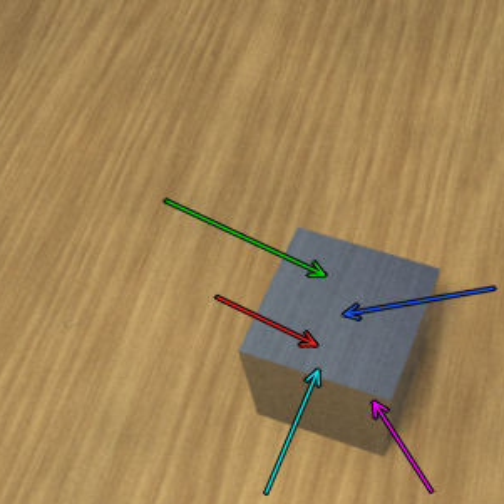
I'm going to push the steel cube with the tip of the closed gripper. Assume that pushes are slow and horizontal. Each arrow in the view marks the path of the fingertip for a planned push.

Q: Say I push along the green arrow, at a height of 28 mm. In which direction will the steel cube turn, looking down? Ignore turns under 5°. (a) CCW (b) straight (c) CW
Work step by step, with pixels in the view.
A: The push goes from (166, 200) to (323, 274).
In the view, it goes mostly right.
The center of mass is at (342, 346). Projected to the push's height, it's at (342, 326).
The push's line passes above the center of mass.
Pushing right, above the center of mass, turns it clockwise.
Answer: c
